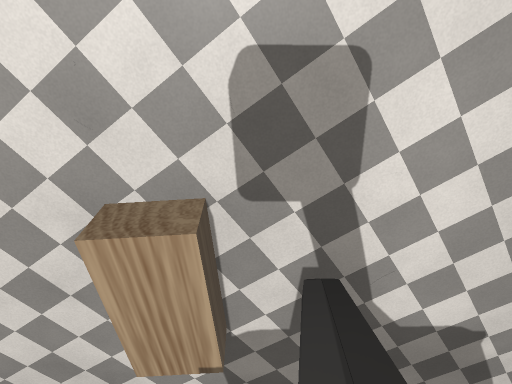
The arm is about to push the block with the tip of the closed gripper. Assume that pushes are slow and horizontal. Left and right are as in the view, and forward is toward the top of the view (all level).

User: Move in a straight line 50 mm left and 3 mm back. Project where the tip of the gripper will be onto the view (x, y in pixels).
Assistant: [183, 293]

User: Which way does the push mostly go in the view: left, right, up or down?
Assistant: left

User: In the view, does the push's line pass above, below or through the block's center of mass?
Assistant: Through it

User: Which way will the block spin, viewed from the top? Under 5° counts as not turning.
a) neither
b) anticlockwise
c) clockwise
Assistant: a

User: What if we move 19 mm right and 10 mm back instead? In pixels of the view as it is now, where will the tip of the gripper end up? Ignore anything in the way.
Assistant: [365, 303]
